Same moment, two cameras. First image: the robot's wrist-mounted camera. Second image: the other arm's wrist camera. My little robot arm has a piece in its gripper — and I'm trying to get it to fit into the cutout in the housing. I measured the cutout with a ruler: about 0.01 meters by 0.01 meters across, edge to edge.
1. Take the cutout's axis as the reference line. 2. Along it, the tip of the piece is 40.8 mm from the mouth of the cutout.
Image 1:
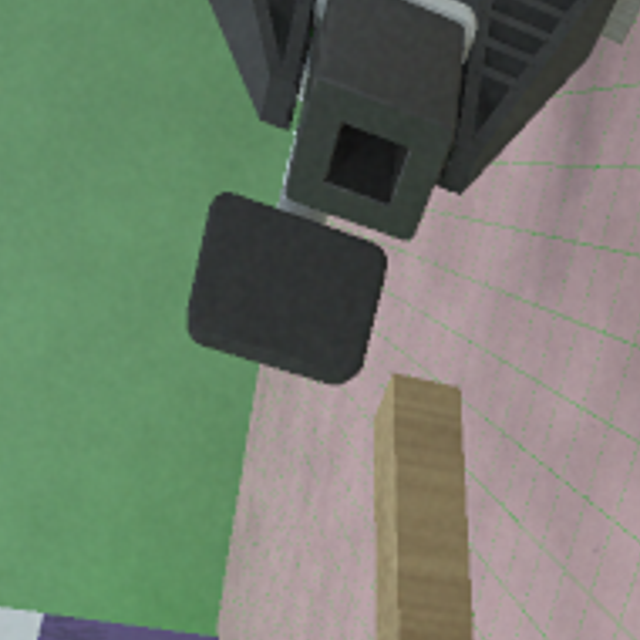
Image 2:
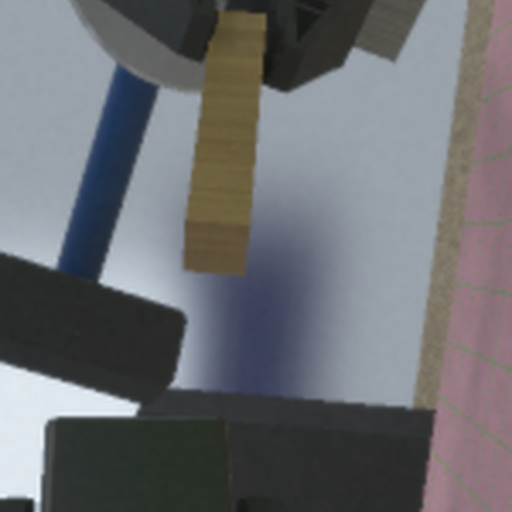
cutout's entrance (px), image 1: [366, 166]
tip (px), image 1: [416, 403]
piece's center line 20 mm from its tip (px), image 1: [420, 529]
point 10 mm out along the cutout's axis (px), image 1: [359, 213]
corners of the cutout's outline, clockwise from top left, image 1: [342, 124], [409, 149], [388, 206], [324, 182]
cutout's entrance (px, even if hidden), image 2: [136, 472]
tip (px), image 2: [215, 248]
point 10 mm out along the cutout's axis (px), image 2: [136, 409]
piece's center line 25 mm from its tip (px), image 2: [226, 145]
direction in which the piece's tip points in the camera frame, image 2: [-0.11, 0.79, -0.60]
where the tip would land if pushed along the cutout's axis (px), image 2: [230, 472]
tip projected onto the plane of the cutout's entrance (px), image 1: [439, 192]
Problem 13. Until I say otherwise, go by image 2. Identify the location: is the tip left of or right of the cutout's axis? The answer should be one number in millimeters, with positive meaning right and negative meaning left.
11.3
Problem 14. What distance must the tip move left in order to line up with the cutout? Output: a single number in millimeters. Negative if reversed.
11.3
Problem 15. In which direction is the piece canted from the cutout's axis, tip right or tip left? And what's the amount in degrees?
6° left
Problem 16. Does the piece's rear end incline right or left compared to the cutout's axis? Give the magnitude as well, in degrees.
6° right
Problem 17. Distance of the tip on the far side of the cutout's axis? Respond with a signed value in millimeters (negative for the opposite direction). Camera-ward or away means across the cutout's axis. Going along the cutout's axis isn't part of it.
0.7
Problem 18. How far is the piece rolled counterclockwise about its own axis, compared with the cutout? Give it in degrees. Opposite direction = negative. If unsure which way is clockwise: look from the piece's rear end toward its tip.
1
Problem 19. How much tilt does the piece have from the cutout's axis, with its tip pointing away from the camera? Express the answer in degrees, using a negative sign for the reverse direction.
-1
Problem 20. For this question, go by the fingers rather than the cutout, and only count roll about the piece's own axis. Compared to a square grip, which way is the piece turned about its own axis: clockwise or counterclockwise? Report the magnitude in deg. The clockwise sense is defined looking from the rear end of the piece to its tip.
18° clockwise
